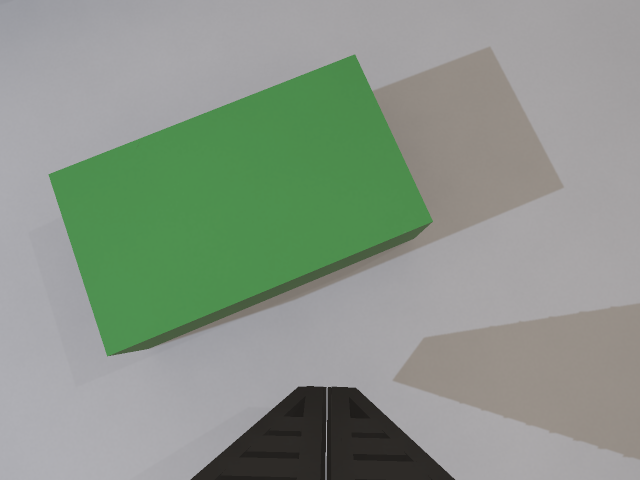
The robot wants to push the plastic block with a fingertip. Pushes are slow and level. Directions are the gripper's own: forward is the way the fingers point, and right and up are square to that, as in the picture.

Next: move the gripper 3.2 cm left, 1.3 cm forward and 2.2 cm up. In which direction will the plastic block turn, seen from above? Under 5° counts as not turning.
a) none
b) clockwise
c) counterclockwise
b
